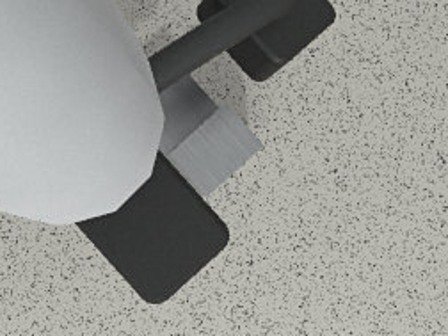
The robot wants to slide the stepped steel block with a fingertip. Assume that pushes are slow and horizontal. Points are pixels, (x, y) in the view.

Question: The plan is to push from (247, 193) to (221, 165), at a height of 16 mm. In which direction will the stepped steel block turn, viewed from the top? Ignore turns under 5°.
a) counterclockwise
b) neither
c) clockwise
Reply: b
